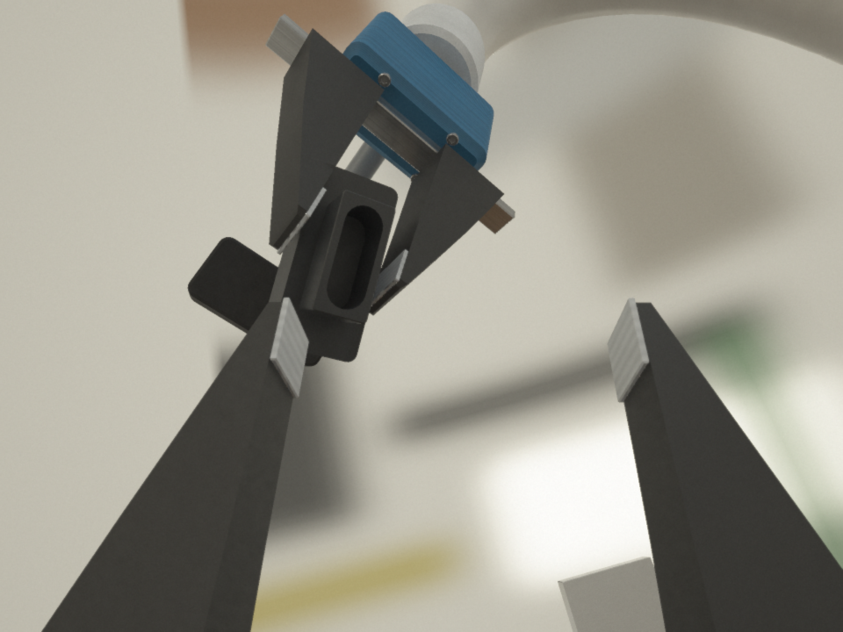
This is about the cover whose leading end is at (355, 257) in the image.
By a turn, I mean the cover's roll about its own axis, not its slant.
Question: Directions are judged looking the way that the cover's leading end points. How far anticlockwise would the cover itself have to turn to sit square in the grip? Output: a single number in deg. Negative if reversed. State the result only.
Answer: 18
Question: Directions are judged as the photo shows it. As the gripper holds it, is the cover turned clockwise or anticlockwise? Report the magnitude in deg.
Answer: 18° anticlockwise
